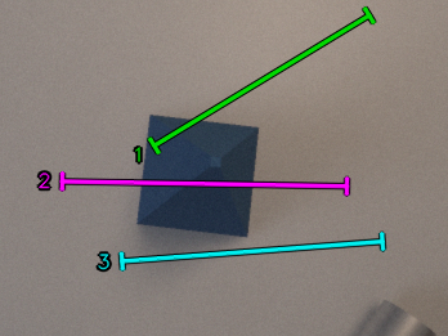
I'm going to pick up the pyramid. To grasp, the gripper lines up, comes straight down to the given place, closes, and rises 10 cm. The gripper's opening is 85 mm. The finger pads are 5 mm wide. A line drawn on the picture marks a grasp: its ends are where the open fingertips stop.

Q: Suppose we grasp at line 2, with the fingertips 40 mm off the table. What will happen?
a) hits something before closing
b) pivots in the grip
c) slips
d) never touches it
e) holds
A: e
